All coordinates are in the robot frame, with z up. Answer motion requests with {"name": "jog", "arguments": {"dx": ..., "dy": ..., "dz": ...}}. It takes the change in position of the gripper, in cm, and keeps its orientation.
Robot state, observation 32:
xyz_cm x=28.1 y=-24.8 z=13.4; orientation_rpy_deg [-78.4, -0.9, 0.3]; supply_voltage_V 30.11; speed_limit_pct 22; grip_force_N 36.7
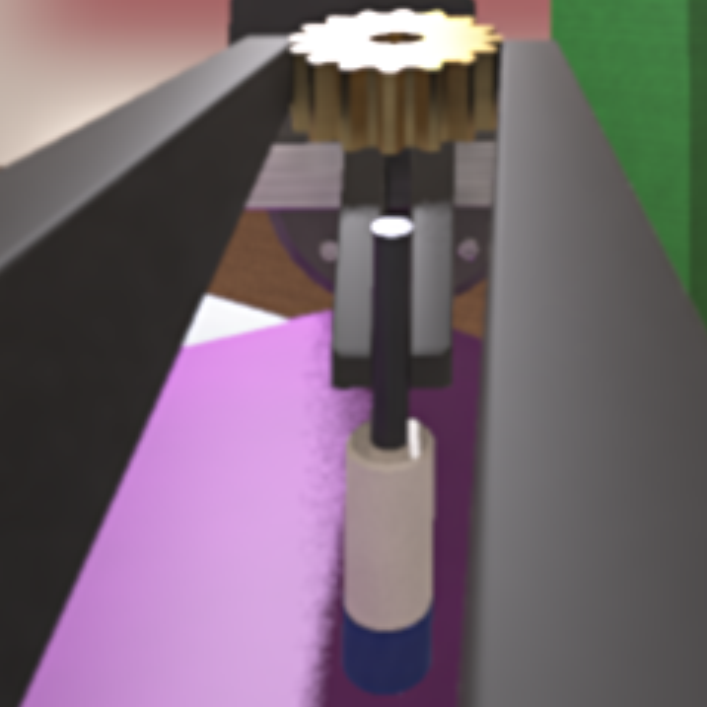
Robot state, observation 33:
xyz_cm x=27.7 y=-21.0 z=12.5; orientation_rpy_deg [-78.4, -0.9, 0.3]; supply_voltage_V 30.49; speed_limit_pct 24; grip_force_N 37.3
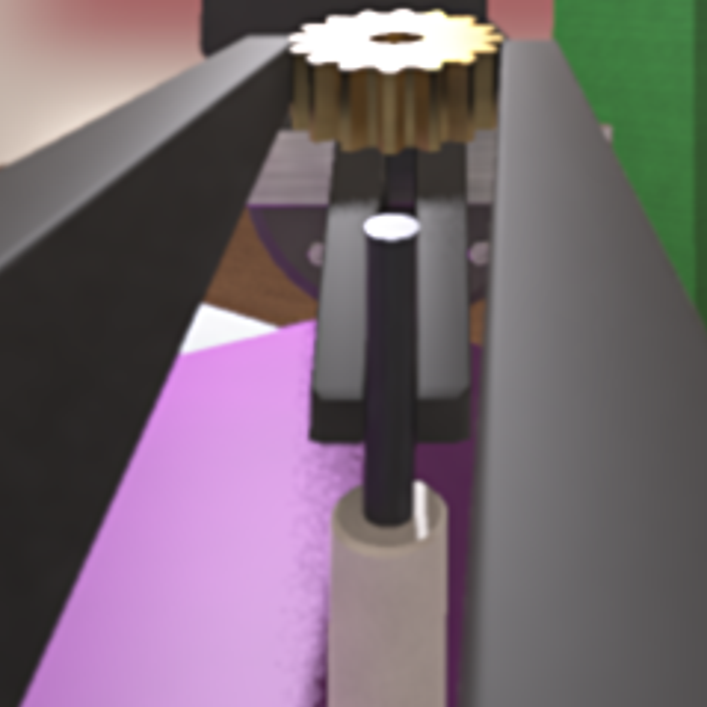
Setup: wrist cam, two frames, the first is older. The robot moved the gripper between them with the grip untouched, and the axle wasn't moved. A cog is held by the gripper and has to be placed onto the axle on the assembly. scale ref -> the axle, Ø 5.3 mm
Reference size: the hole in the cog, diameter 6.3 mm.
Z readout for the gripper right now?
12.5 cm
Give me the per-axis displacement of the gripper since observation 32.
x=-0.4 y=3.8 z=-0.9
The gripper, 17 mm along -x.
{"name": "jog", "arguments": {"dx": -1.7, "dy": 0.0, "dz": 0.0}}
